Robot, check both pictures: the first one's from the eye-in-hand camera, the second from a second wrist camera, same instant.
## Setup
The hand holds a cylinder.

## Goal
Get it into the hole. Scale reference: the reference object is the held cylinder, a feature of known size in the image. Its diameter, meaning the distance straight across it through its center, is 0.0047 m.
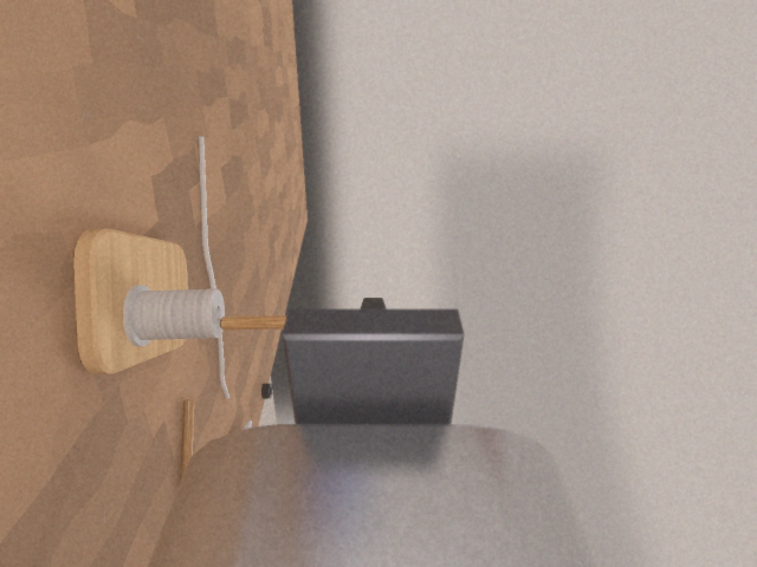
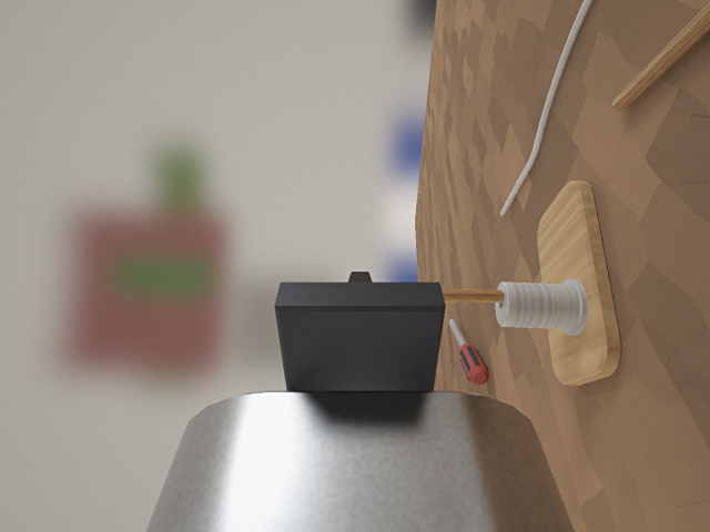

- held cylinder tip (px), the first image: (221, 323)
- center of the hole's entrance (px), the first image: (218, 313)
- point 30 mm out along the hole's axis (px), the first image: (306, 310)
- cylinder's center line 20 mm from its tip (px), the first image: (279, 322)
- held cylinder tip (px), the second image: (502, 296)
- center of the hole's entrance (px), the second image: (501, 304)
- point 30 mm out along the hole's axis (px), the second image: (420, 300)
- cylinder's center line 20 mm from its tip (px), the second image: (448, 295)
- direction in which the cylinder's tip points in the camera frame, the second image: [1.00, 0.02, -0.02]
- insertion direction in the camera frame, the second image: [1.00, 0.04, -0.05]
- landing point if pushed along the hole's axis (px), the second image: (503, 296)
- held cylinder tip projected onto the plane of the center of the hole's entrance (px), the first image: (220, 323)
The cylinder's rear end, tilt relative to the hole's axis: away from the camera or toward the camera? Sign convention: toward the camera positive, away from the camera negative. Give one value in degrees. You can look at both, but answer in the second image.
2
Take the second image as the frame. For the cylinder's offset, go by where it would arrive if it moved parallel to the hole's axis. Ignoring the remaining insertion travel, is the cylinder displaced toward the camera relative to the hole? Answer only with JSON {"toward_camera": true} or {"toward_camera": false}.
{"toward_camera": true}
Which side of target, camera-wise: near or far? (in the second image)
Near.
